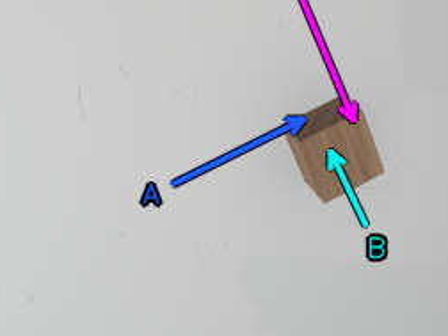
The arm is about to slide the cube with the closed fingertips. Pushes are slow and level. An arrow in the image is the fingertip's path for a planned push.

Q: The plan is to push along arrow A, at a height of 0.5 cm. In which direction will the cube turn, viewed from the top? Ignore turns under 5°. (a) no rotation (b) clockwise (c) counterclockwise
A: b
